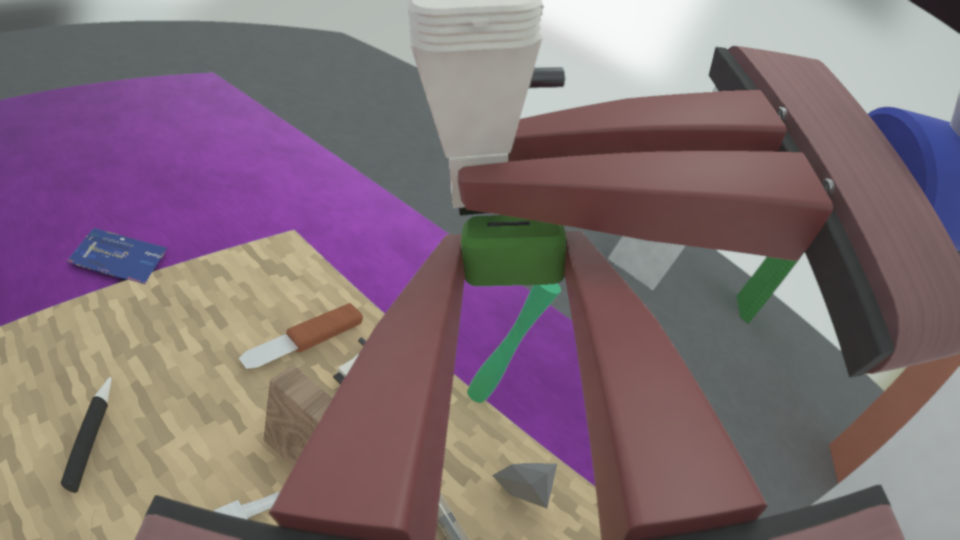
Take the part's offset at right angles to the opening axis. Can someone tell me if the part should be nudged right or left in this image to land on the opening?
It should be nudged right.
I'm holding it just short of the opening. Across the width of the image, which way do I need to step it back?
To the right.
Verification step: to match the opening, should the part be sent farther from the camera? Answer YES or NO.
NO
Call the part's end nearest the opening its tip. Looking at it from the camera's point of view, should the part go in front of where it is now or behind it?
front
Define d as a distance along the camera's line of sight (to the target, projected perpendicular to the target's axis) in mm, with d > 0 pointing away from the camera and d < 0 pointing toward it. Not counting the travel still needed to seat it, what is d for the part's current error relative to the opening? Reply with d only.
6.5
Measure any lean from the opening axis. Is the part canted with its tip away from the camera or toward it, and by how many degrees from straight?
Tip away from the camera, 17°
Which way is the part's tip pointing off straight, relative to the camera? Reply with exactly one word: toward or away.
away
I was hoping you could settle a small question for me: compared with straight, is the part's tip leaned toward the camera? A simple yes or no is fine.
No
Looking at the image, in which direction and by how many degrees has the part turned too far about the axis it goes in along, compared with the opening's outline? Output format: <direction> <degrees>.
counterclockwise 9
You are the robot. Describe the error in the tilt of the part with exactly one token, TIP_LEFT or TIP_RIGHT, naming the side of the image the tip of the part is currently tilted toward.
TIP_LEFT
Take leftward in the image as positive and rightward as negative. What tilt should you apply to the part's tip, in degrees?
-3°
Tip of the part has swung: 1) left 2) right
1
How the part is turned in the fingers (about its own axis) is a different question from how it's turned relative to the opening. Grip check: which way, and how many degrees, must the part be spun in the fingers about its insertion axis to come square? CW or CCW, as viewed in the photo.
CW 8°
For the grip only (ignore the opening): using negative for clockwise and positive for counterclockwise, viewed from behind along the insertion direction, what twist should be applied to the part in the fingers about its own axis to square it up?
-8°
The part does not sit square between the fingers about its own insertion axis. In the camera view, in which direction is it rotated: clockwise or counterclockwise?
Counterclockwise
